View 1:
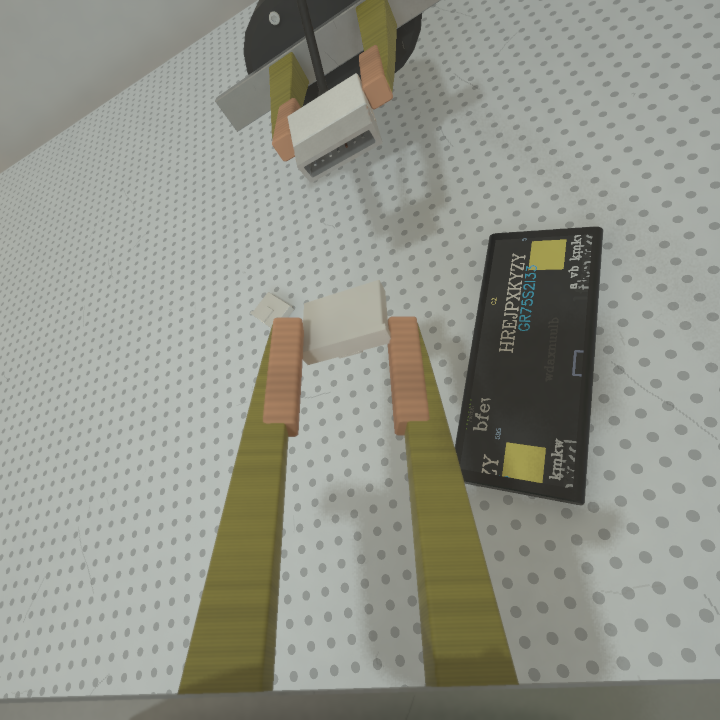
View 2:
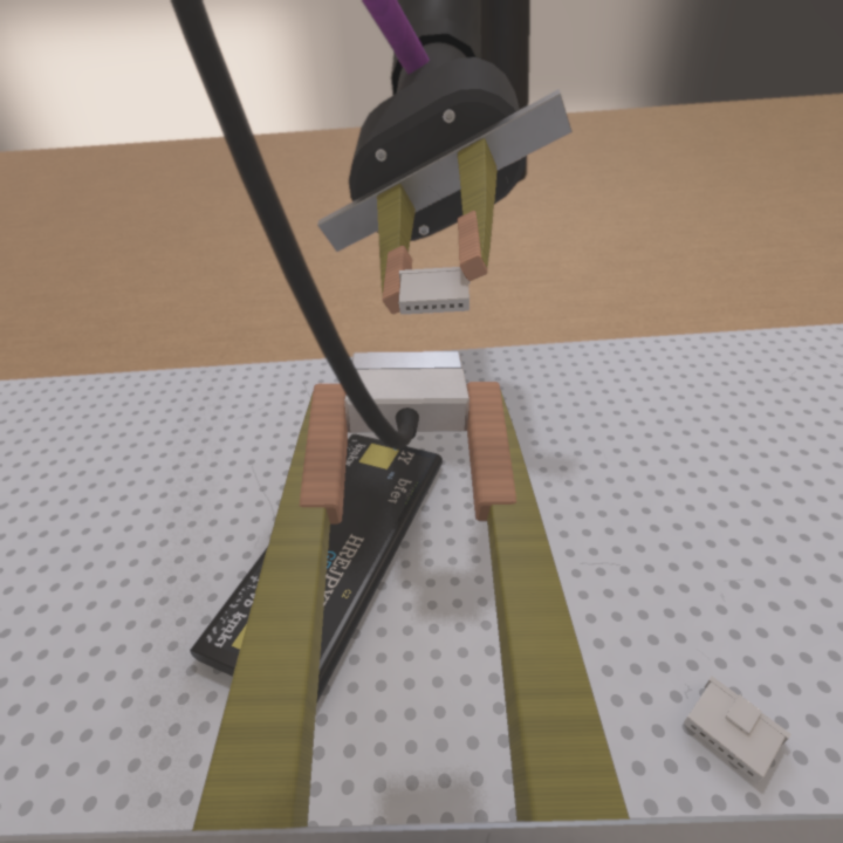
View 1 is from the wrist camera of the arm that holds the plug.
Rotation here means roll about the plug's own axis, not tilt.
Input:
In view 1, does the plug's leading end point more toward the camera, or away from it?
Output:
away
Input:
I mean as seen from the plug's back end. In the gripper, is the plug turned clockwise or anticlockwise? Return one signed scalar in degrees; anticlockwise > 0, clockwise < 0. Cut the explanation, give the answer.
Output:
24
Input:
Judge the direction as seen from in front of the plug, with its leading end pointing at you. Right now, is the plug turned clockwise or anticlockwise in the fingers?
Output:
clockwise
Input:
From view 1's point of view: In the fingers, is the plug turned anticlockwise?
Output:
yes
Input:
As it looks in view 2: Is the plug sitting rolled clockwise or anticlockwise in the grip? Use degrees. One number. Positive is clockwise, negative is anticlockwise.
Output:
24
